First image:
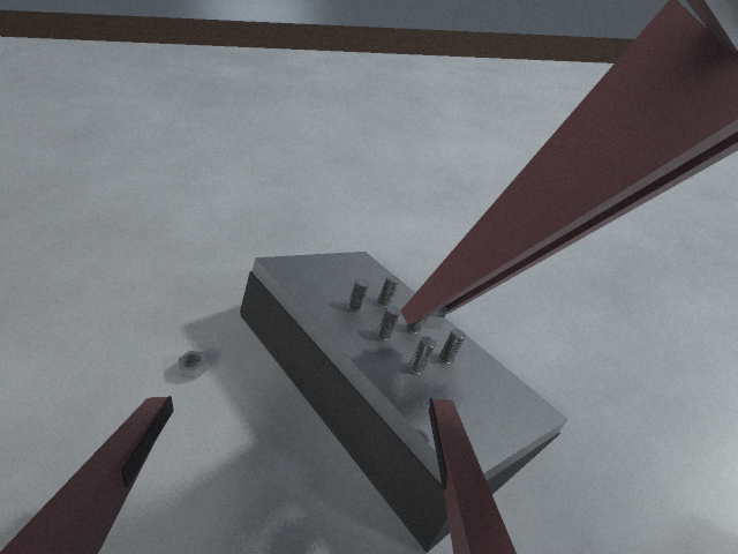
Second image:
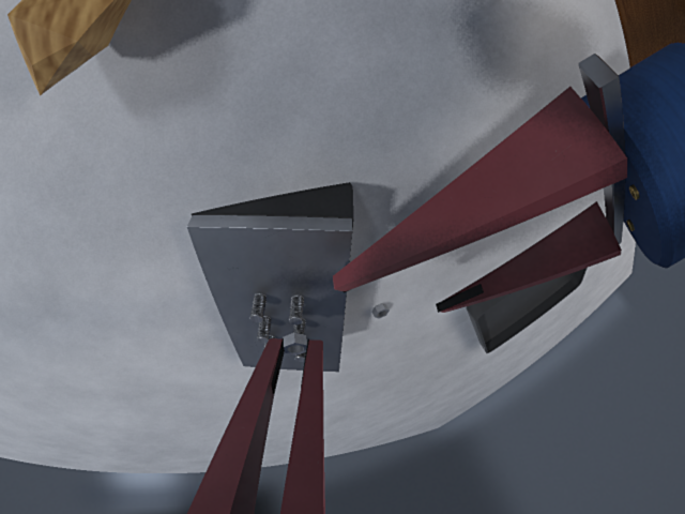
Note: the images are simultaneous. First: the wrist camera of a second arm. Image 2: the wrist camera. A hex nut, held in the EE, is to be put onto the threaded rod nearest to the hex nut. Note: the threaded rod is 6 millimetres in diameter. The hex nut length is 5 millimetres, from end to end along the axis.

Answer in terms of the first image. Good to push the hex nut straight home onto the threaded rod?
No. Swing the hex nut's rear end 4° right and 7° farther from the camera, pivoting on its leading end. Move the hex nut 3.4 mm right and 1.8 mm closer to the camera. Then slide it straight on.
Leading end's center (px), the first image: [428, 319]
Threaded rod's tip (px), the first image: [429, 341]
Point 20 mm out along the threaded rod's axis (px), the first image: [452, 292]
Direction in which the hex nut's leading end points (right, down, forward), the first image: [-0.22, 0.82, 0.53]
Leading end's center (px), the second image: [295, 338]
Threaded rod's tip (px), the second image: [295, 321]
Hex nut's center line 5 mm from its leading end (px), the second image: [295, 349]
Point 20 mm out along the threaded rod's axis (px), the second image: [291, 363]
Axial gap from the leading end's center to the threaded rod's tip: 6.4 mm
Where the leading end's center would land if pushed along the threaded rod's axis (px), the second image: [296, 326]
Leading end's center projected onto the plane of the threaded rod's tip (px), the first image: [421, 334]

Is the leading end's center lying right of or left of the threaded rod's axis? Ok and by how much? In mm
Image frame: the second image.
Right, 0.6 mm
